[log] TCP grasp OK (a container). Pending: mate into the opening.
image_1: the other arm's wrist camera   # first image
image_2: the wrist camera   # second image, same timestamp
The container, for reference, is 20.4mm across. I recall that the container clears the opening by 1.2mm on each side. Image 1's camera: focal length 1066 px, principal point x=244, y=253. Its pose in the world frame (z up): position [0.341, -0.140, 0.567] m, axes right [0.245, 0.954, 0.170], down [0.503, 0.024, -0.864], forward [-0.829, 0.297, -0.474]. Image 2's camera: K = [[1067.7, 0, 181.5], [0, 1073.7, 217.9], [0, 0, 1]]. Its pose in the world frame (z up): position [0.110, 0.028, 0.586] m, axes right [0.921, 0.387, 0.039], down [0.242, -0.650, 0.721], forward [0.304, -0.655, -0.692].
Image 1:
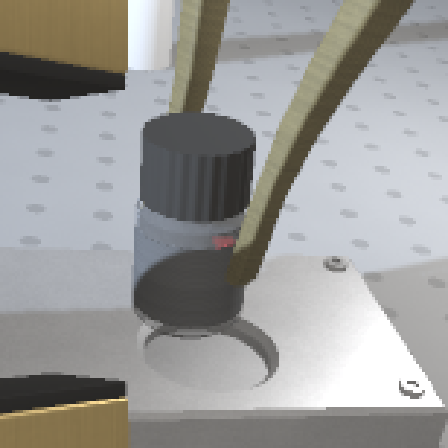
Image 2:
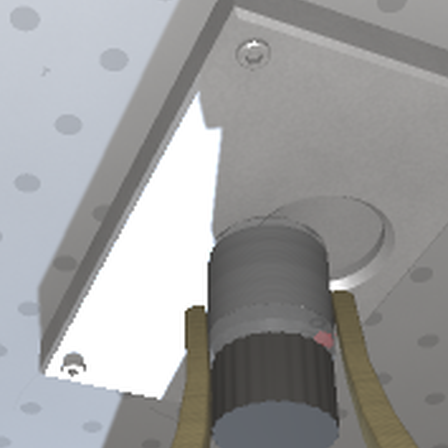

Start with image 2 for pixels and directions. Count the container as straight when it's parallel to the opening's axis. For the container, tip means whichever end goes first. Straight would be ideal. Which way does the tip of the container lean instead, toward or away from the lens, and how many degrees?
Toward the lens, 3°

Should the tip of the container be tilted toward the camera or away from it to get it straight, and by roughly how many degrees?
Away from the camera, 3°

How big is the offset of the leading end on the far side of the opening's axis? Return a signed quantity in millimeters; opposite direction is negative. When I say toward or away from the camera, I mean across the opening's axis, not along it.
-3.4

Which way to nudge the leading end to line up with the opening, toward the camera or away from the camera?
away

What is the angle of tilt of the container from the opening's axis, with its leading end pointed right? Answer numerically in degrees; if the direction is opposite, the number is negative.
4

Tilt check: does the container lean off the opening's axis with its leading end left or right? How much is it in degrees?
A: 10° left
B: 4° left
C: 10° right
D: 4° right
D

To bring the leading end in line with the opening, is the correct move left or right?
right

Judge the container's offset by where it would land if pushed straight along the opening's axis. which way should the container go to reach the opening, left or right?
right

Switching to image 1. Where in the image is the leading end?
x=186, y=314

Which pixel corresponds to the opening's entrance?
x=208, y=347

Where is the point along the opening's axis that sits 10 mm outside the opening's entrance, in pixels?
x=217, y=300

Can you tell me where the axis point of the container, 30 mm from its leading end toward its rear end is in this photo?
x=197, y=166

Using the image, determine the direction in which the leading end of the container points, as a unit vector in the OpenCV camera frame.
[-0.08, 0.88, 0.48]

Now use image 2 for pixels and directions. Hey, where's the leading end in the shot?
x=267, y=246

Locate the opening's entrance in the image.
x=320, y=248

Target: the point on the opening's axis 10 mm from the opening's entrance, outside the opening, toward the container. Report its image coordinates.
x=328, y=292

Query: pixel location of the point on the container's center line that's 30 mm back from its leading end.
x=273, y=398

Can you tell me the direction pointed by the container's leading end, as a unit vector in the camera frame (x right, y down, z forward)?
[0.02, -0.77, 0.64]

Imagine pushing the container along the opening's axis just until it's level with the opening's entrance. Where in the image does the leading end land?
x=266, y=243

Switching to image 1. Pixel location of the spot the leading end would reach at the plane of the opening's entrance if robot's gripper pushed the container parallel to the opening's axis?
x=186, y=318

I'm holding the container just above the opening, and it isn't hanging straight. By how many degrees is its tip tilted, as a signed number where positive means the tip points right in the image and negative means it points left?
5°

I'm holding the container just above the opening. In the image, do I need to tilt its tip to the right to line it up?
No
